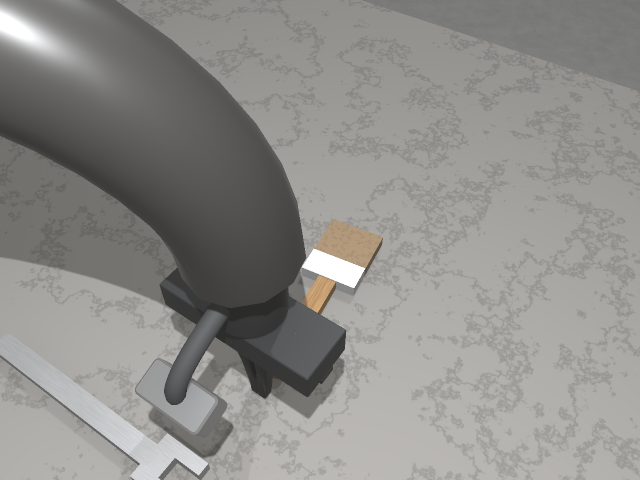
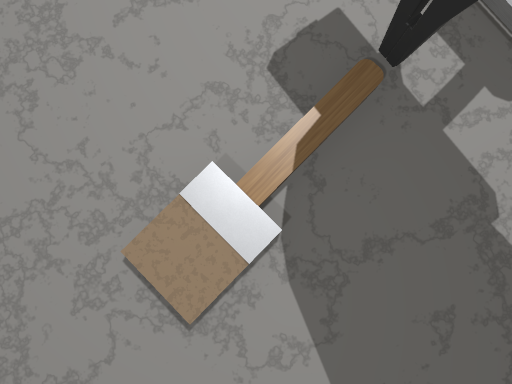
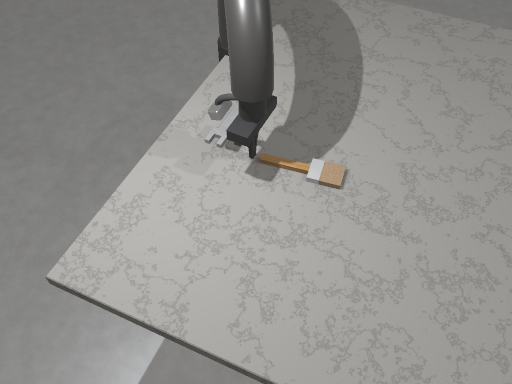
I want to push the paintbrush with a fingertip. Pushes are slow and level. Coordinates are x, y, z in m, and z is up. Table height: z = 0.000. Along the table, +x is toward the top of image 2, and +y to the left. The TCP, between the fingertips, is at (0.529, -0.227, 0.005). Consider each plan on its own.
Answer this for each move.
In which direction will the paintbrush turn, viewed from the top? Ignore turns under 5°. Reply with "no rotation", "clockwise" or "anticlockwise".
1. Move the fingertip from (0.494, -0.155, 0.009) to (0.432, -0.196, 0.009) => clockwise
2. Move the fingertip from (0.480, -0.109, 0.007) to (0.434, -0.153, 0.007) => clockwise
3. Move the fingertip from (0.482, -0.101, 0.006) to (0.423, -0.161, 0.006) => clockwise
